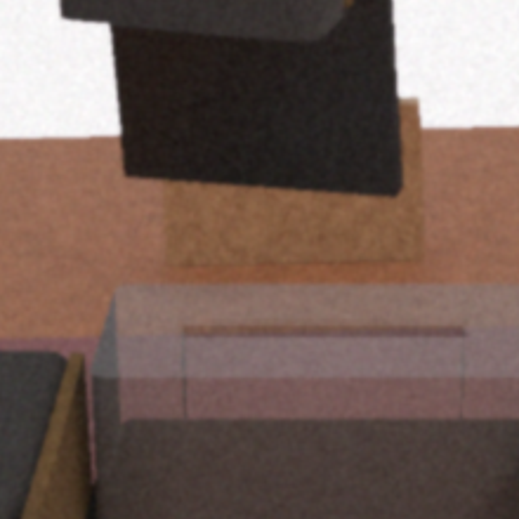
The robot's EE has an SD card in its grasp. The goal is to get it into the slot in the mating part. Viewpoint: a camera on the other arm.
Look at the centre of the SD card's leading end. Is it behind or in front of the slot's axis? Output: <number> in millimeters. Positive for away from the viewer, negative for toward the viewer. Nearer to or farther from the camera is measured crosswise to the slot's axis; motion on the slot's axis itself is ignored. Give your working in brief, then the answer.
Leading end at (261,183), slot at (322,327)
Gap along the axis ≈ 14.4 mm
Pushed straight in, it lands at (264,339)
Its miss has a component of 10.7 px toward the viewer
Scale that way ≈ 5.79 px/mm
Offset = 10.7 / 5.79 = 1.8 mm
So: -1.8

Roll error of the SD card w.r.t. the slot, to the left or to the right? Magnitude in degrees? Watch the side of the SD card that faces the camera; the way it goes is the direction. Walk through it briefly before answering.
Across its leading end, its midline runs from (129,173) to (400,193)
Matched to the slot, that would run from (117,190) to (405,176)
So it's rolled about 17° to the left
So: 17° left

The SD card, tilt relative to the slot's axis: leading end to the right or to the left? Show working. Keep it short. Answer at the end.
Leading end at (261,183)
10 mm back along its center line: (252,70)
If it were straight, that would be at (259,69)
The difference has a component of 6.8 px to the left
At about 12.3 px/mm, that's 6.8 / 12.3 = 0.6 mm
Its tail end leans asin(0.6 / 10) = 3° that way, so its leading end points to the right
So: Right

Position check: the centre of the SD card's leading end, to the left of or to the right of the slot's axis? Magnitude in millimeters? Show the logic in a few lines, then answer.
Leading end at (261,183), slot at (322,327)
Gap along the axis ≈ 14.4 mm
Pushed straight in, it lands at (264,339)
Its miss has a component of 59.0 px to the left
Scale that way ≈ 11.62 px/mm
Offset = 59.0 / 11.62 = 5.1 mm
So: 5.1 mm left

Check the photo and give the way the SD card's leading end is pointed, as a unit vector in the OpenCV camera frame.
[0.06, 0.96, 0.27]

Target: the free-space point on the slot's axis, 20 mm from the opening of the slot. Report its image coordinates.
(321,111)

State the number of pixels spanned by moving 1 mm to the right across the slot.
11.5

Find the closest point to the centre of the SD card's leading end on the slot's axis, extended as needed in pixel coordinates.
(322,173)
